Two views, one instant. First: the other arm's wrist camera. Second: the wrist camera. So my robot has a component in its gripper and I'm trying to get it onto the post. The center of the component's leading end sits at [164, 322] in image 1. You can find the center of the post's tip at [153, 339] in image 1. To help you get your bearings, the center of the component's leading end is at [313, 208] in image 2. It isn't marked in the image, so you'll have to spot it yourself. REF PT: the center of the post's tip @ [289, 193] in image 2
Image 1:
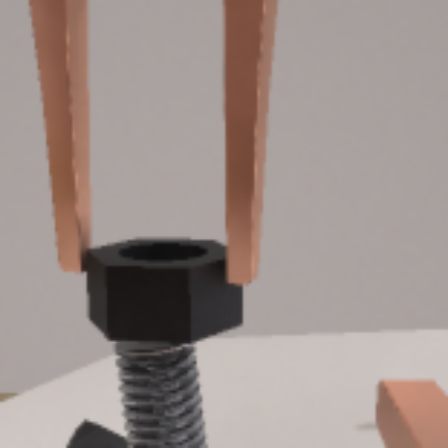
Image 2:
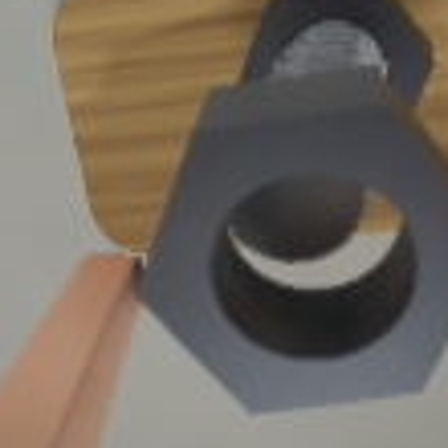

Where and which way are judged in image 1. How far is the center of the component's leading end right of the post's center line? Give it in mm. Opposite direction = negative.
3.0
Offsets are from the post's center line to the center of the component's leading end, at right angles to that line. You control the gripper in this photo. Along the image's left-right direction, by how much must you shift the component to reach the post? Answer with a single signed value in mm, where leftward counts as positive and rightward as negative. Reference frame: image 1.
+3.0 mm
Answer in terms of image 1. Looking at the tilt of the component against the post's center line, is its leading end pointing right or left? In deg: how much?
6.0° left
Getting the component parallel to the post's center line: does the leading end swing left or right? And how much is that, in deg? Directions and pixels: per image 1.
6.0° right
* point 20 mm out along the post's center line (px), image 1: [142, 256]
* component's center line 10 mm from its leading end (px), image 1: [163, 281]
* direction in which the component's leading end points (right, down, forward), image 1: [0.01, 0.97, 0.24]
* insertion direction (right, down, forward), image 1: [0.12, 0.97, 0.20]
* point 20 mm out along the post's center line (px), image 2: [263, 263]
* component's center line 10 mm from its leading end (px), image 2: [313, 243]
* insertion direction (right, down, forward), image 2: [0.11, -0.32, 0.94]
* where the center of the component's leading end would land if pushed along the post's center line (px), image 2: [316, 195]
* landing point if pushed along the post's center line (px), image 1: [166, 338]
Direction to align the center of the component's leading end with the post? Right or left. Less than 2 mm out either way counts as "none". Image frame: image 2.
left
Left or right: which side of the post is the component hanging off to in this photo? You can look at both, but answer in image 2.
right
